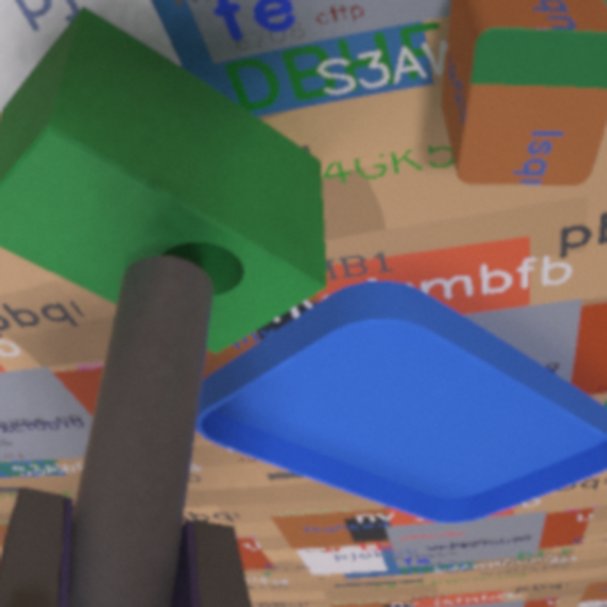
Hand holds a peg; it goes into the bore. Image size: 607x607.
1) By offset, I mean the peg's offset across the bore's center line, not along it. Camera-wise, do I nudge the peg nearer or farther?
farther
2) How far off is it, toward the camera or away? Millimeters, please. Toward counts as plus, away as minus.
+6.2 mm
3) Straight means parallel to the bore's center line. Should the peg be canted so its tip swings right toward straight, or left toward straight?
Left
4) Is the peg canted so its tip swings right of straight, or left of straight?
Right
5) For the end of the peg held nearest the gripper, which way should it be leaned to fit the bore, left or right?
right
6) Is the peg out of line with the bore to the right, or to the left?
left
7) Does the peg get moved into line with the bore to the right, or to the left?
right
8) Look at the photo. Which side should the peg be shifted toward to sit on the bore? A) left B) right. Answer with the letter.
B
